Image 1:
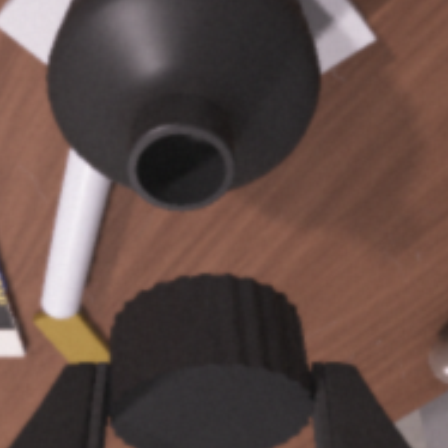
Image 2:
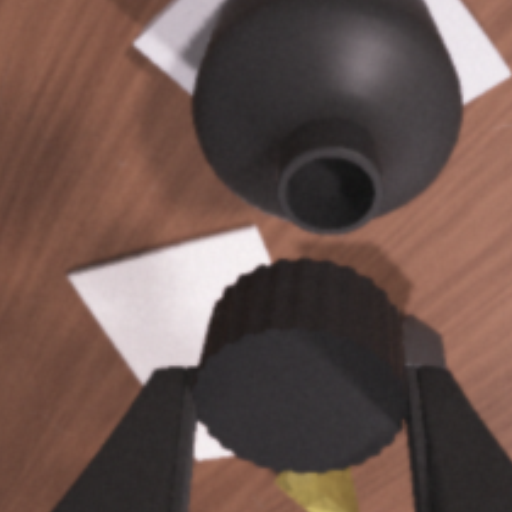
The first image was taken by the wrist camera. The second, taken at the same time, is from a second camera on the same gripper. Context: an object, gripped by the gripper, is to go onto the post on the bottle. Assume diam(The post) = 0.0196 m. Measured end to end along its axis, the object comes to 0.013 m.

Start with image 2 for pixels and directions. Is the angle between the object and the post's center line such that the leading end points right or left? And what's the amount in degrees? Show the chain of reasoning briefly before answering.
Leading end at x=305, y=337
10 mm back along its center line: x=301, y=389
If it were straight, that would be at x=304, y=393
The difference has a component of 3.2 px left
At about 7.86 px/mm, that's 3.2 / 7.86 = 0.4 mm
Its rear end leans asin(0.4 / 10) = 2° that way, so its leading end points right
Final answer: right, 2°
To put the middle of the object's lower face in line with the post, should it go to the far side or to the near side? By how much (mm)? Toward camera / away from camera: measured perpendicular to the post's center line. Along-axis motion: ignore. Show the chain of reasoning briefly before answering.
Image 2: leading end at x=305, y=337, post at x=330, y=194
Image 1: leading end at x=206, y=335, post at x=180, y=170
Let g be the gap along the axis, d the offset away from image 2's camera, and s the offset to the right in image 2
s ≈ -4.0 mm
In image 2 it looks 19.3 mm out along the axis: 0.56 g + 0.83 d + 0.02 s = 19.3
In image 1 it looks 22.7 mm out along the axis: 0.59 g - 0.81 d + 0.06 s = 22.7
Solving: g = 36.8 mm, d = -1.5 mm
Final answer: far side, 1.5 mm
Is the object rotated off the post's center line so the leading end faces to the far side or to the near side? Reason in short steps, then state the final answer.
Leading end at x=305, y=337
10 mm back along its center line: x=301, y=389
If it were straight, that would be at x=304, y=393
The difference has a component of 4.0 px to the near side
At about 4.92 px/mm, that's 4.0 / 4.92 = 0.8 mm
Its rear end leans asin(0.8 / 10) = 5° that way, so its leading end points to the far side
Final answer: far side
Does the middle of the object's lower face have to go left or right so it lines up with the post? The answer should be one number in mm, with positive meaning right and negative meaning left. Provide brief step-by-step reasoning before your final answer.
Leading end at x=305, y=337, post at x=330, y=194
Gap along the axis ≈ 36.8 mm
Pushed straight on, it lands at x=308, y=187
Its miss has a component of 22.2 px left
Scale that way ≈ 5.62 px/mm
Offset = 22.2 / 5.62 = 4.0 mm
Final answer: 4.0
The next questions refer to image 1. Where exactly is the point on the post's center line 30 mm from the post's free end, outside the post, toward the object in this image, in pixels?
x=177, y=292
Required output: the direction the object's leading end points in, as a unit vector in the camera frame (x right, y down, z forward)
[-0.06, -0.86, 0.50]
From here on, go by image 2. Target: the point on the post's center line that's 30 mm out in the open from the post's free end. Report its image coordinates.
x=333, y=310
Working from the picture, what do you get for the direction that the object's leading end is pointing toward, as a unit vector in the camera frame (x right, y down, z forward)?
[0.06, -0.73, 0.68]
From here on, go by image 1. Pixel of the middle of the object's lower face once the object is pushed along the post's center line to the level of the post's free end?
x=203, y=177
